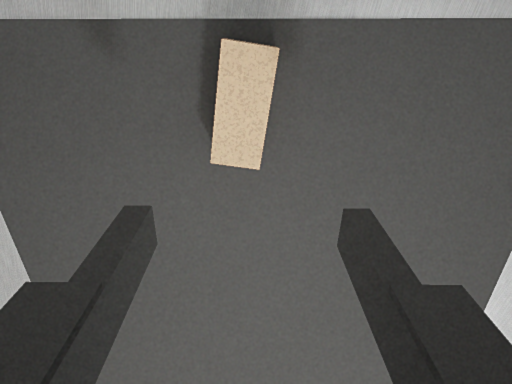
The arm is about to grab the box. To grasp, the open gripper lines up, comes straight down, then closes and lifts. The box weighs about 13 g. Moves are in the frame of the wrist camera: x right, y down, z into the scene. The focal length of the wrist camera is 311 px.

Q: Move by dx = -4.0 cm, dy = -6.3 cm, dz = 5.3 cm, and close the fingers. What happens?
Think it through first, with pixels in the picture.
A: Open fingertips: (119, 113) and (252, 116)
Their height above the table: 0.4 cm
Way in: a finger hits the box at (256, 109).
Answer: A finger hits the box on the way in.

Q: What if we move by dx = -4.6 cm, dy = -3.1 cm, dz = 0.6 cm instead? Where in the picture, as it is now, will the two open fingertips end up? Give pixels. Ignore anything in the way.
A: (62, 155) and (239, 158)

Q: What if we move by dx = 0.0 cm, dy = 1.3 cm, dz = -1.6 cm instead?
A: (142, 260) and (349, 262)
